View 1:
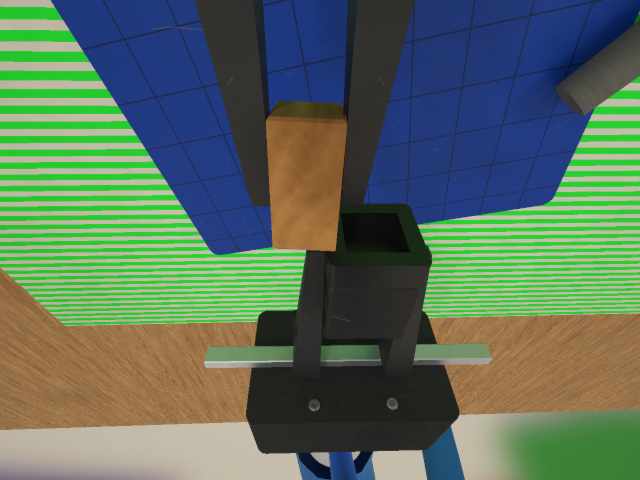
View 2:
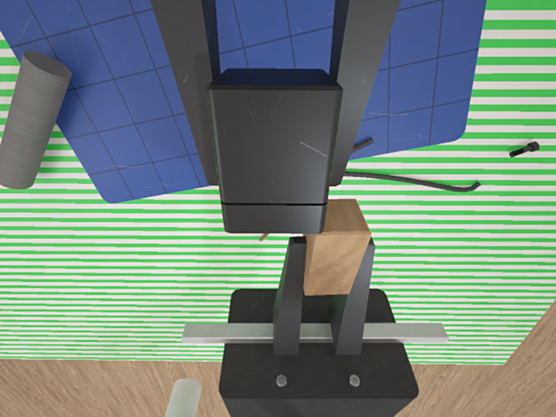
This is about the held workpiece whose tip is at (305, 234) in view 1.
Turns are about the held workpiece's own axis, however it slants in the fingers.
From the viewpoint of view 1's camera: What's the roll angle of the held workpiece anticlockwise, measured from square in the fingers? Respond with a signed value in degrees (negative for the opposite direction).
-3
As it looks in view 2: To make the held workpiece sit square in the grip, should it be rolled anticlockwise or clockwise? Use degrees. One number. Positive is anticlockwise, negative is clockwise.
-3
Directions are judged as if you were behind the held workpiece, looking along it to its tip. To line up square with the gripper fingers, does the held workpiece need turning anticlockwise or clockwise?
Anticlockwise
